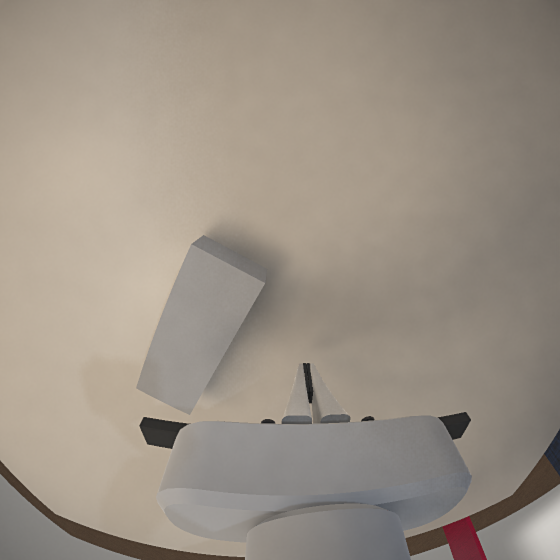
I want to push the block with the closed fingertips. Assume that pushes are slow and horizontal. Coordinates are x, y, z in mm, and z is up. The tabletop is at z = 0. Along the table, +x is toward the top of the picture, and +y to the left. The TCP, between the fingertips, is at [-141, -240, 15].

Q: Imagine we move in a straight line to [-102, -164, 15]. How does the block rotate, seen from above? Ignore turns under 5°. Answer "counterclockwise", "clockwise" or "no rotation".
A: counterclockwise

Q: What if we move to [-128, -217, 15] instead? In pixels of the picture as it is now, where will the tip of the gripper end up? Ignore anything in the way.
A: [259, 348]

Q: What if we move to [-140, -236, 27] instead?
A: [300, 382]

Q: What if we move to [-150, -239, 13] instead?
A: [302, 380]
